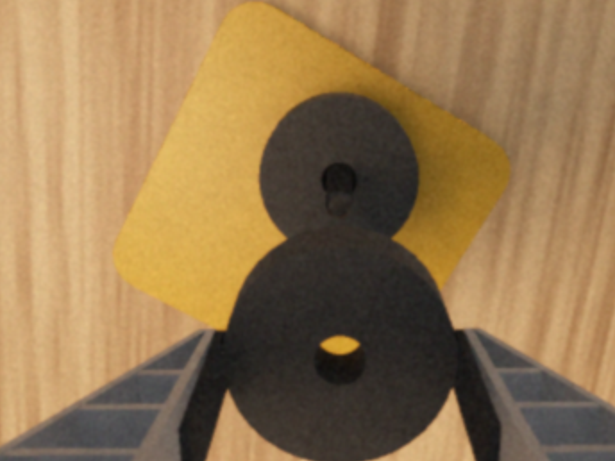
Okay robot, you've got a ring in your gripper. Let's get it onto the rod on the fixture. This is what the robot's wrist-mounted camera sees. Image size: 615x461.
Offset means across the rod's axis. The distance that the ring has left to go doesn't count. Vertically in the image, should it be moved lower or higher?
Higher
